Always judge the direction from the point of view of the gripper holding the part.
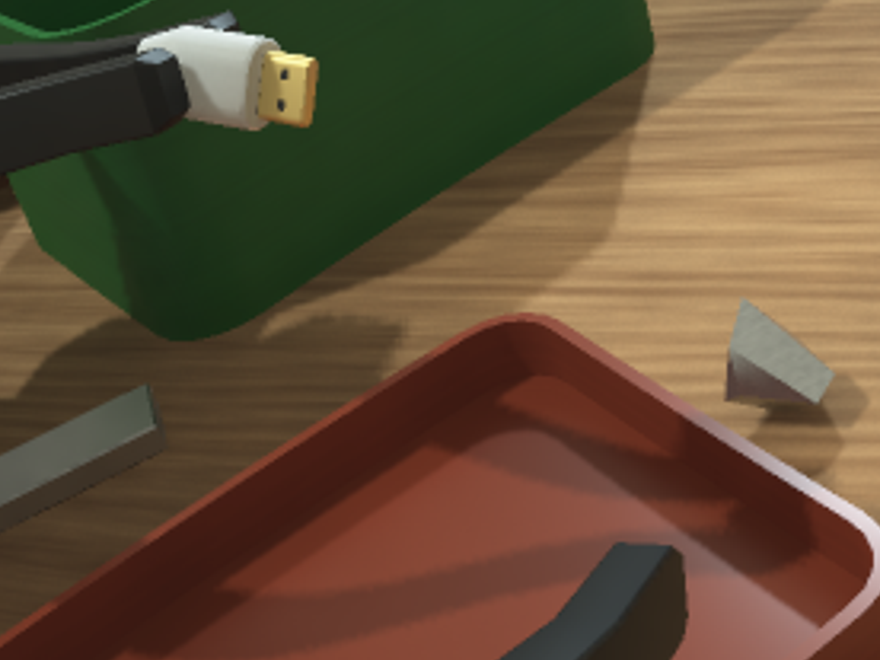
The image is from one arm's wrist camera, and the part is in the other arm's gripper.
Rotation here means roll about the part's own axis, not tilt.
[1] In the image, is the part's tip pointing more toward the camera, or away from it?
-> toward
